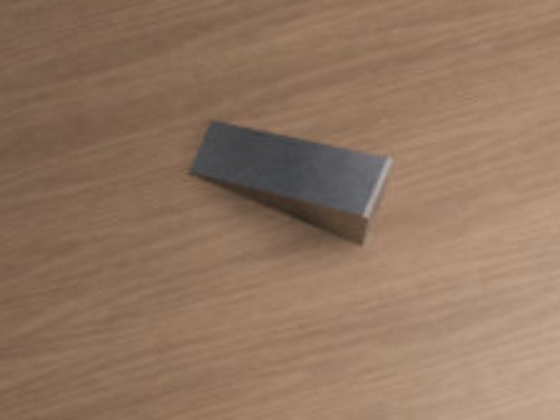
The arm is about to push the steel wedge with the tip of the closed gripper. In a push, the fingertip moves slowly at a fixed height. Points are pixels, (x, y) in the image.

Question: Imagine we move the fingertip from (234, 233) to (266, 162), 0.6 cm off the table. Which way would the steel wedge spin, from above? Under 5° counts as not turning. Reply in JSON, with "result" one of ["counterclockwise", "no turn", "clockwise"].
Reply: {"result": "clockwise"}
